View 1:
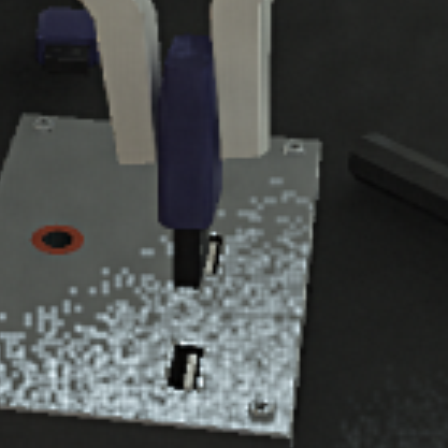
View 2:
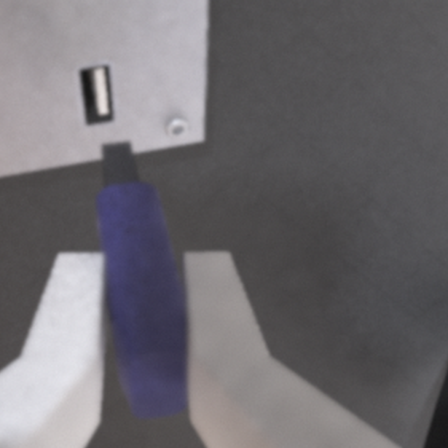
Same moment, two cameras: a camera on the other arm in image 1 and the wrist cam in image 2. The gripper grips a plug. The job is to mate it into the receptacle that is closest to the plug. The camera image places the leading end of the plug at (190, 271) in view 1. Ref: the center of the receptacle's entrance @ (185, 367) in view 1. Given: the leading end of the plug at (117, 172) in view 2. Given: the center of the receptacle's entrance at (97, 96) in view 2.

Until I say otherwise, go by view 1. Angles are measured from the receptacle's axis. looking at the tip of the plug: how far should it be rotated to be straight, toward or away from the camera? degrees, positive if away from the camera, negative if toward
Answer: +6°
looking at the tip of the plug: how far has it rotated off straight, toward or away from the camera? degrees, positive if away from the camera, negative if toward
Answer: -6°
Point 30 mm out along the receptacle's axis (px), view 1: (192, 220)
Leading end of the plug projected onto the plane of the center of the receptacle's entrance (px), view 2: (96, 91)
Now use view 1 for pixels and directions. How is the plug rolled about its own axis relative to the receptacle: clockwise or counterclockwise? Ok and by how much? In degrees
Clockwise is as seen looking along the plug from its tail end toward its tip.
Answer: Clockwise, 2 deg
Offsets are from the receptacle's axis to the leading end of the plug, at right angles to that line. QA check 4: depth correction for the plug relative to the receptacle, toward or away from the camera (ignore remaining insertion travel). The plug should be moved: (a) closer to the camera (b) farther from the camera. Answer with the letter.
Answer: a
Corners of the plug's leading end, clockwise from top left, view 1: (182, 253), (209, 255), (199, 290), (171, 288)
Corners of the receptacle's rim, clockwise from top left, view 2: (78, 68), (109, 63), (114, 121), (85, 126)
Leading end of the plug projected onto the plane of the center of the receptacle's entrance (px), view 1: (186, 363)
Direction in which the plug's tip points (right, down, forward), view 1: [-0.01, 0.88, 0.48]
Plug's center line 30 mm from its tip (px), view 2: (147, 325)
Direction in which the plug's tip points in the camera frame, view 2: [-0.14, -0.72, 0.68]
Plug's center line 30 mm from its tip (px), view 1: (191, 106)
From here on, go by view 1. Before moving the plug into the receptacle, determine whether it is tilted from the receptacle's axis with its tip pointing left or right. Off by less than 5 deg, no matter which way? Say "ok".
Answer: ok
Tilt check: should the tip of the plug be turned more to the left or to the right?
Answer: left
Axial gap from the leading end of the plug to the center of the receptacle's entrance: 19.2 mm
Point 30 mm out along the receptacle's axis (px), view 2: (131, 229)
